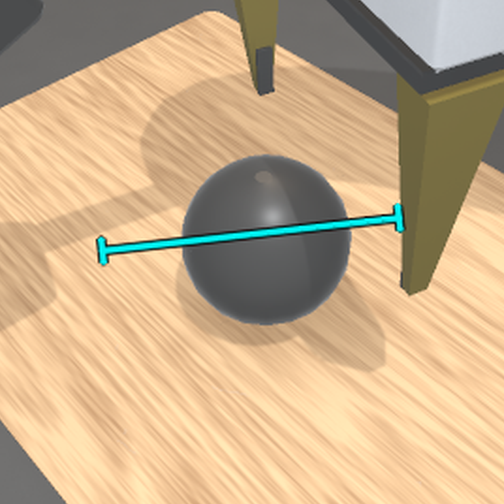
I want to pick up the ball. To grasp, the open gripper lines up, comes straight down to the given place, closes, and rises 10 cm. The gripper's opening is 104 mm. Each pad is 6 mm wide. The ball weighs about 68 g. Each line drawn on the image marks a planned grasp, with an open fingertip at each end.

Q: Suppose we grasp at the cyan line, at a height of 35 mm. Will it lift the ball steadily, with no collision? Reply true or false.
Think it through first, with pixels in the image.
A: Open fingertips: [102, 250] and [398, 217]
Way in: clear.
The fingers overlap it by 25 mm from their tips.
Width at the pads: 58 mm
Once gripped, the pads press on it about 10° from head-on.
Weight: about 68 g
Center of mass: [267, 239], 2 mm horizontally from the middle of where it's gripped
The pads can hold that.
Answer: true
